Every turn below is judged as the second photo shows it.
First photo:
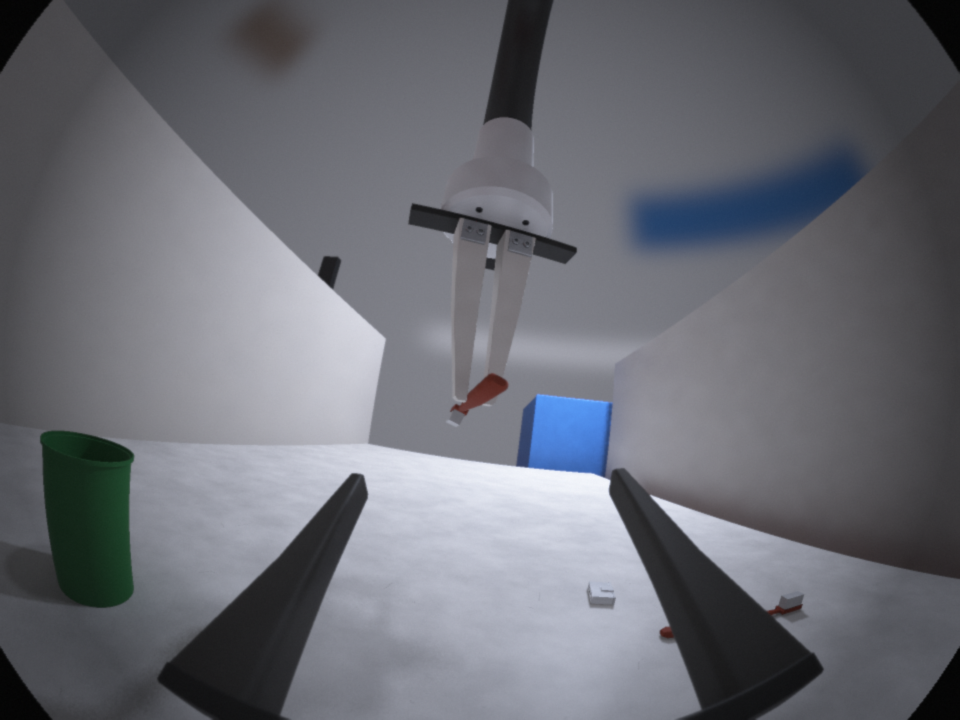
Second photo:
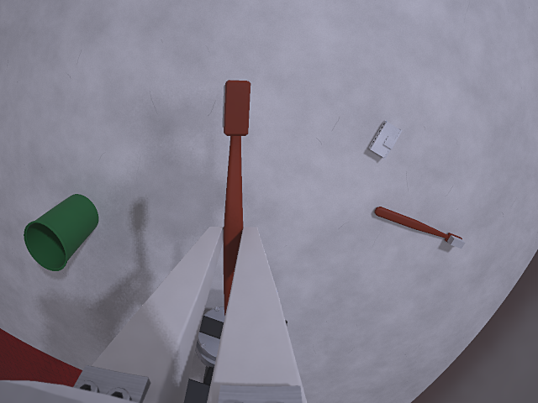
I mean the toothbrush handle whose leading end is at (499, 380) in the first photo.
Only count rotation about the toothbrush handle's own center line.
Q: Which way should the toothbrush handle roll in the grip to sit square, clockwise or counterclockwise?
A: clockwise
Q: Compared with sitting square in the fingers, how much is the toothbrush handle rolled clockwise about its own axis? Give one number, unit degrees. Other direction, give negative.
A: -19
